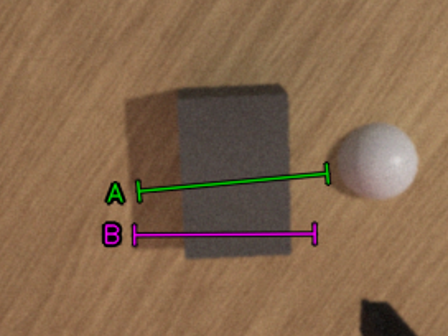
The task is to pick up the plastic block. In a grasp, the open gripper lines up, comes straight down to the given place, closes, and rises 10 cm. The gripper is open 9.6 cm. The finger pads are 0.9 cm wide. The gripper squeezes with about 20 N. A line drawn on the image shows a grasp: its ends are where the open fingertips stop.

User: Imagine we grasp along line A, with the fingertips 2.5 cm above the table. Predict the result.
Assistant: It's held firmly, and lifts cleanly.
